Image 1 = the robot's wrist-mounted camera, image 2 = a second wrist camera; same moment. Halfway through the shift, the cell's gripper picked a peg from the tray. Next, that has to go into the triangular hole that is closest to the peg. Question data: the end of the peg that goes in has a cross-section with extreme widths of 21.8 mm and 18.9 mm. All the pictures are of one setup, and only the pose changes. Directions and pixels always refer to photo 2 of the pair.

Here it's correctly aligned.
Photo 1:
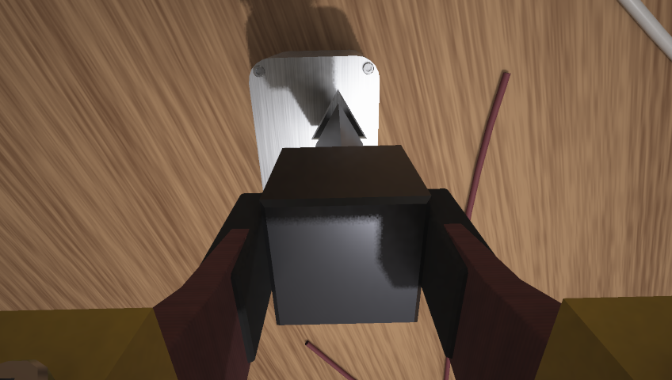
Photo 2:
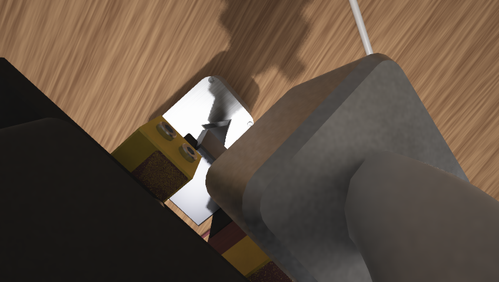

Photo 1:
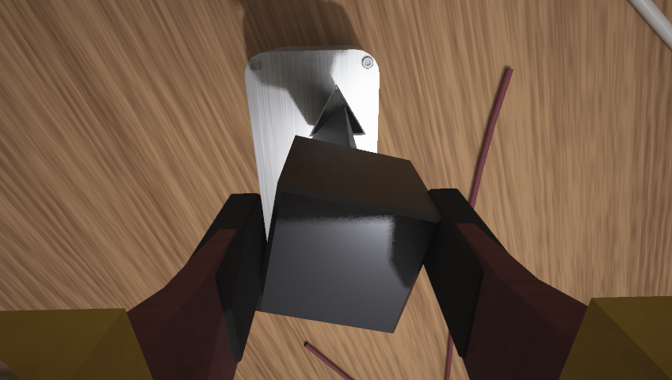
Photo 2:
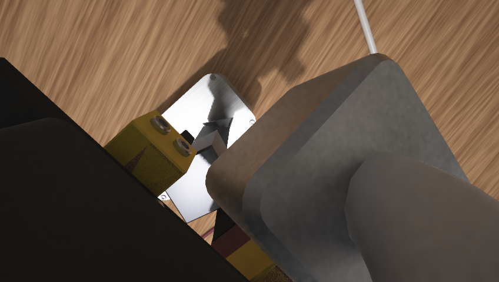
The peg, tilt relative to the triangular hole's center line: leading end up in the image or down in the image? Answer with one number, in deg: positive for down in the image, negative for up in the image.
0
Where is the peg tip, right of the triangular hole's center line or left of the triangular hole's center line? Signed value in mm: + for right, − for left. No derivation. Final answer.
-2.1
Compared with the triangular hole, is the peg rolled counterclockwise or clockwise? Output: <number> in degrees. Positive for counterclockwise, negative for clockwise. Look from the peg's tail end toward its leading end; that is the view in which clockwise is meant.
-14
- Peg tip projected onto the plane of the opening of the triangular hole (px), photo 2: [217, 131]

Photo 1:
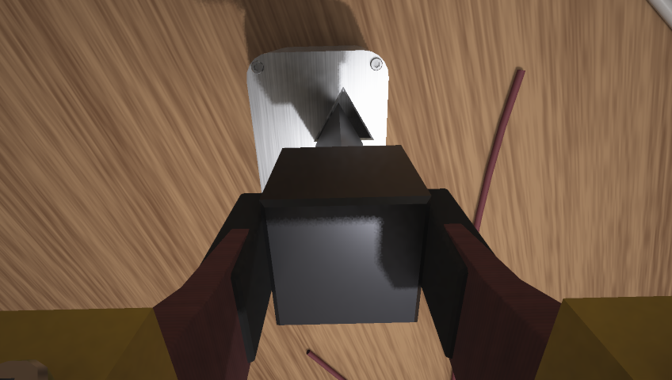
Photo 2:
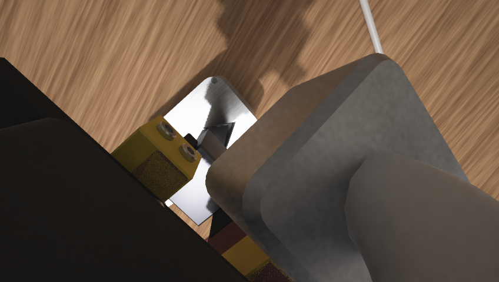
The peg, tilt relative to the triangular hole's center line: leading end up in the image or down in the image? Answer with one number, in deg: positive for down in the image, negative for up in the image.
0
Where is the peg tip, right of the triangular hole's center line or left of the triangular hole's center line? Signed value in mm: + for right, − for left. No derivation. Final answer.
-3.6
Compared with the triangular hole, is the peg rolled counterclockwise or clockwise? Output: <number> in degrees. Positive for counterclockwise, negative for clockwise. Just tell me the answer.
0
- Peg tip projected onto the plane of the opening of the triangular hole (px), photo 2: [217, 134]
